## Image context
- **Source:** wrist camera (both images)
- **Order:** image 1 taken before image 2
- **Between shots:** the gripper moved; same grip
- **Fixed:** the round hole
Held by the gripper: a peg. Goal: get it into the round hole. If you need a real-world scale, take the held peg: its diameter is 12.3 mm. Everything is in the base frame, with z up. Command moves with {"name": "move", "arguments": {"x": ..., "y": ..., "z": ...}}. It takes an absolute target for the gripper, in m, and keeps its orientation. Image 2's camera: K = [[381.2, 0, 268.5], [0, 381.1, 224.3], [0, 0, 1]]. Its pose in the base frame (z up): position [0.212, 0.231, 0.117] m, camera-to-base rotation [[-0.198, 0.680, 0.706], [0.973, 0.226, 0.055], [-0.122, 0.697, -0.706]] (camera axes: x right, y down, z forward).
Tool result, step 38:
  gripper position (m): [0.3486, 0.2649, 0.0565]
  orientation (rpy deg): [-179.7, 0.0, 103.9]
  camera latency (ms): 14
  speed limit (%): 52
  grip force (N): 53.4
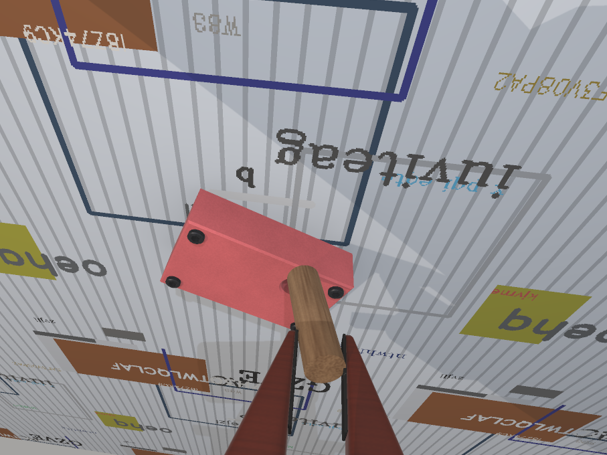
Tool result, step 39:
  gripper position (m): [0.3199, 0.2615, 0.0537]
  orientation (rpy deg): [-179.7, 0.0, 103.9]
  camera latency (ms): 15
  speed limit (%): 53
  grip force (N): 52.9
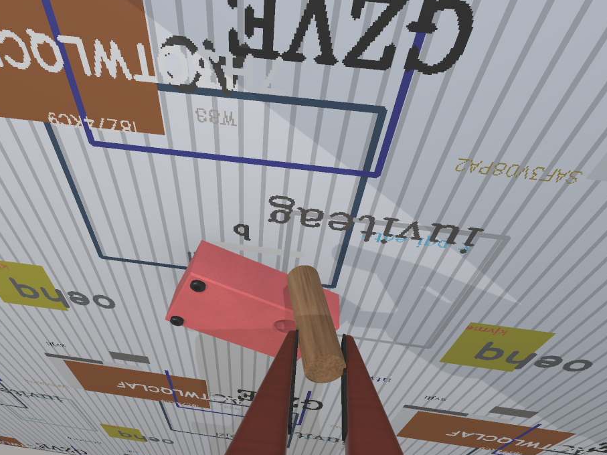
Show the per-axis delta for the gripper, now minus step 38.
[-0.0287, -0.0034, -0.0028]
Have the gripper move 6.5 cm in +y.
{"name": "move", "arguments": {"x": 0.3199, "y": 0.3265, "z": 0.0537}}
